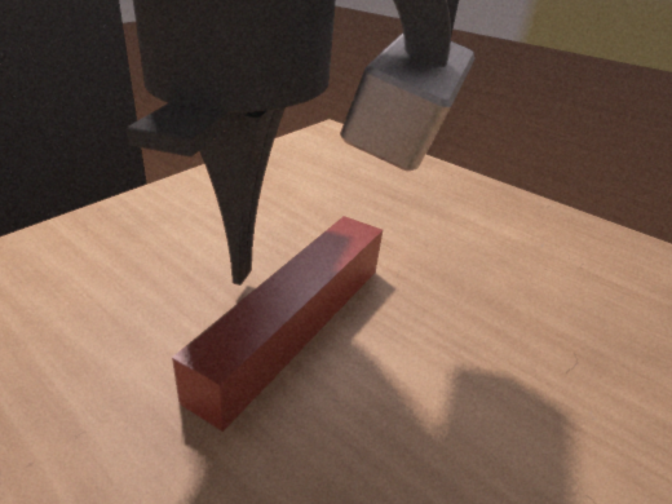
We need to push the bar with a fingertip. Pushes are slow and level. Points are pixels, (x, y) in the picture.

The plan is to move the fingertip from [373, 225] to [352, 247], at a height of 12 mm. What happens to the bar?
It slides along with almost no turn.
